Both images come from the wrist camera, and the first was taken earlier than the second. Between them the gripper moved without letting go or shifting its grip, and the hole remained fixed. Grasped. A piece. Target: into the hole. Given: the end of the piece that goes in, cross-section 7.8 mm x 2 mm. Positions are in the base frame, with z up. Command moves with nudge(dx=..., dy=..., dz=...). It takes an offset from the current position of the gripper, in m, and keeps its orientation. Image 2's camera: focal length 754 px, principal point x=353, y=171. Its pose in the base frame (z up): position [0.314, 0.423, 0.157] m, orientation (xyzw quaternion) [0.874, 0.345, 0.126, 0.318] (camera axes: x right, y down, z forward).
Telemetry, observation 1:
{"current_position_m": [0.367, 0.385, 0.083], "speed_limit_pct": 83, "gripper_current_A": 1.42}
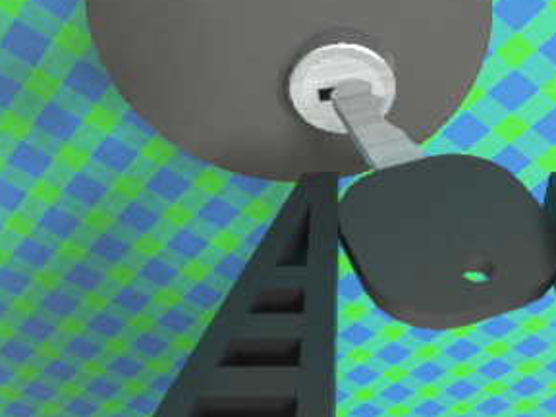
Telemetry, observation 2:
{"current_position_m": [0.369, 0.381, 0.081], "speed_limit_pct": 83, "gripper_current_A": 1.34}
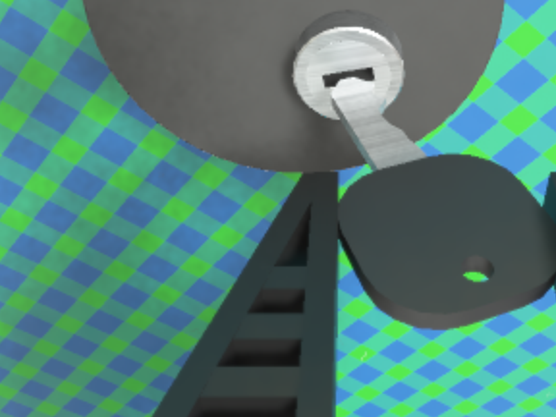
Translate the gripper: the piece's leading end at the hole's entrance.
nudge(dx=0.000, dy=0.000, dz=-0.002)
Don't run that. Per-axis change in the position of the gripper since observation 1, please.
[0.002, -0.004, -0.002]
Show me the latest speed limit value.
83%
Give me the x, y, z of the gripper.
[0.369, 0.381, 0.081]
